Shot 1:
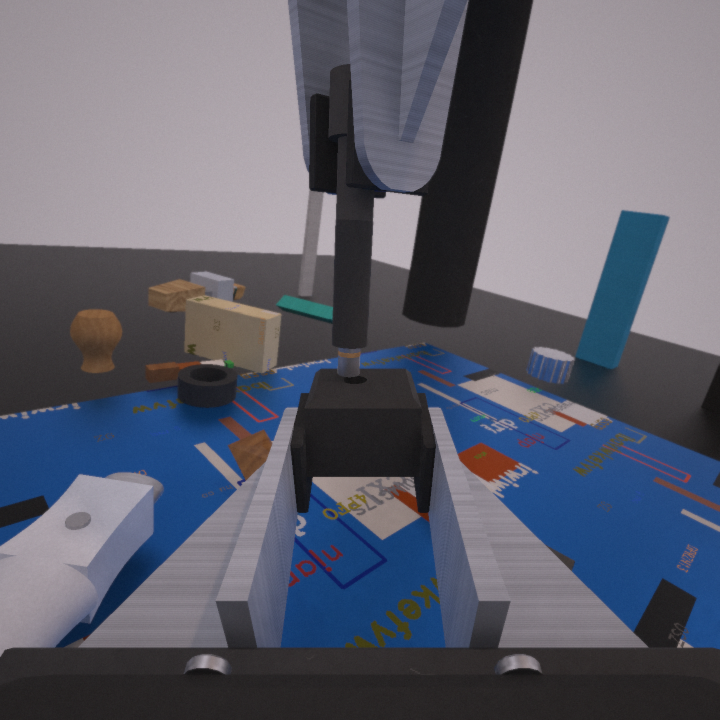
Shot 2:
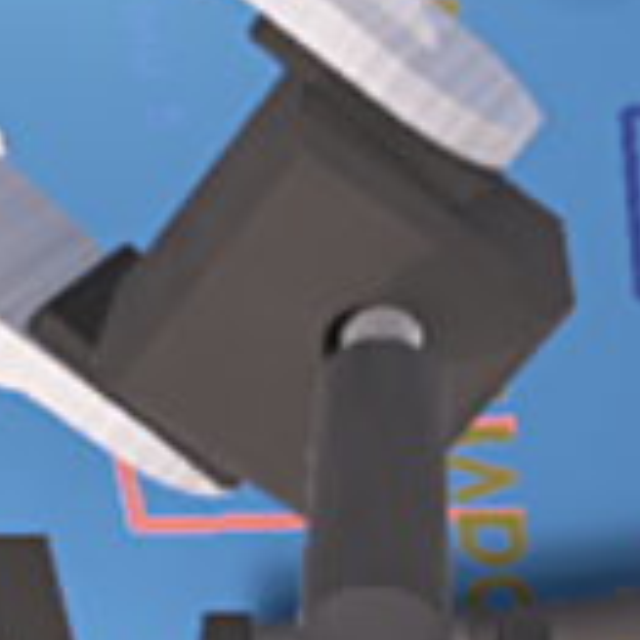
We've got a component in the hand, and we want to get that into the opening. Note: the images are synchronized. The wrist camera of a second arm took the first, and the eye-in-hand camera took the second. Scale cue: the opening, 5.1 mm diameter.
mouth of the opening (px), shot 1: (354, 379)
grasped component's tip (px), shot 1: (348, 374)
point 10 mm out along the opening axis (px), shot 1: (354, 333)
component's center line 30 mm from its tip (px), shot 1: (354, 227)
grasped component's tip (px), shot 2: (382, 340)
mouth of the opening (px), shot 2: (364, 345)
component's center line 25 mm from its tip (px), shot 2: (376, 574)
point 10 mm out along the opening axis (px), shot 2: (360, 419)
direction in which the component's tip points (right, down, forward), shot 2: [0.02, -0.50, 0.86]
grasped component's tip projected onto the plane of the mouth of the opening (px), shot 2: (382, 332)
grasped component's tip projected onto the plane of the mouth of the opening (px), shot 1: (348, 379)

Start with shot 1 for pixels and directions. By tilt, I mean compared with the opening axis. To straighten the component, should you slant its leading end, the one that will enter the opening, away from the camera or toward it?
away

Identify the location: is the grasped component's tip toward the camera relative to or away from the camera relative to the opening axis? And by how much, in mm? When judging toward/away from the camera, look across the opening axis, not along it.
0 mm

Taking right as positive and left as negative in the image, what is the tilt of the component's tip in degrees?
-3°

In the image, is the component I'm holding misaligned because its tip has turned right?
No

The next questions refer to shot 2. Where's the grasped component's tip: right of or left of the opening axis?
right
